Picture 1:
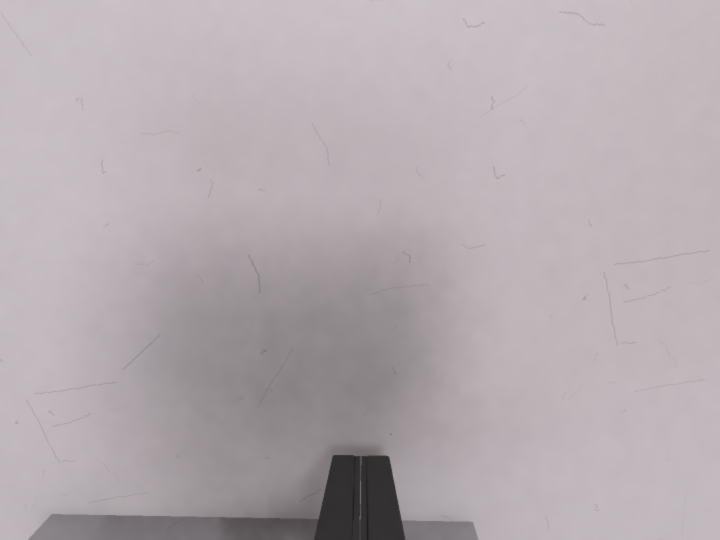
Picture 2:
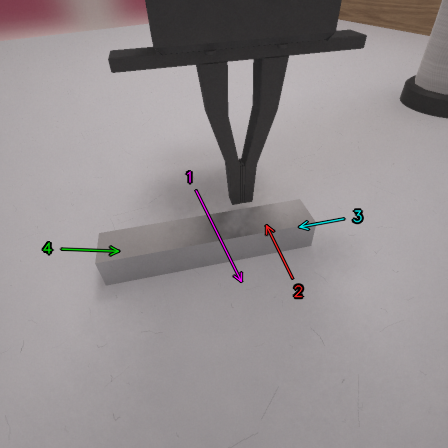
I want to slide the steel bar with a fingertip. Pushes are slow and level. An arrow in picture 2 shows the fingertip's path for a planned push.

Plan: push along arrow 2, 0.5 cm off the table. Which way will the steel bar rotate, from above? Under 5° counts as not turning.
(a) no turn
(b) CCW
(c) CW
b
